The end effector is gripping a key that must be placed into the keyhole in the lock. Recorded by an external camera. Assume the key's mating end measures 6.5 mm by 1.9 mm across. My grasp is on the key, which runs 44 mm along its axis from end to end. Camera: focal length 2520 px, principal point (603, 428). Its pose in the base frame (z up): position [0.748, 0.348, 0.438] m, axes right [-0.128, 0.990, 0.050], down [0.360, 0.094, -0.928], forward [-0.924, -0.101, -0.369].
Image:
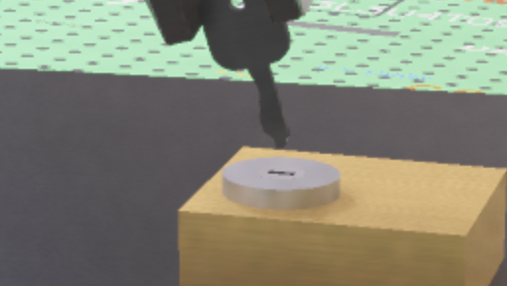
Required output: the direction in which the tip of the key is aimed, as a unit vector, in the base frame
[-0.07, 0.27, -0.96]

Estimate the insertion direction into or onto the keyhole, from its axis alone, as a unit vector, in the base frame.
[0.00, 0.00, -1.00]

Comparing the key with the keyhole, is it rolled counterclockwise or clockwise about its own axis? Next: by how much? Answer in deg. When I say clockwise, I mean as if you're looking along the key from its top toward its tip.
Can't tell exactly from this view: probably between 16° clockwise and 21° counterclockwise. I'd look again from closer, or from another side.

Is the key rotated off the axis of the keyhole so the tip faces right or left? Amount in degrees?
16° right

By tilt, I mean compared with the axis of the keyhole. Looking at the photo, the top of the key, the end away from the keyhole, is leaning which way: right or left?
left

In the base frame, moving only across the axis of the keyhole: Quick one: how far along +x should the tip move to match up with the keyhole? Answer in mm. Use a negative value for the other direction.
-3
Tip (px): (281, 147)
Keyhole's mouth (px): (281, 173)
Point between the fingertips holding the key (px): (241, 18)
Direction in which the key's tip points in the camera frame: [0.23, 0.89, 0.39]

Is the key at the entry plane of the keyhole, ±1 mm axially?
No
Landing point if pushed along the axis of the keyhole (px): (281, 176)
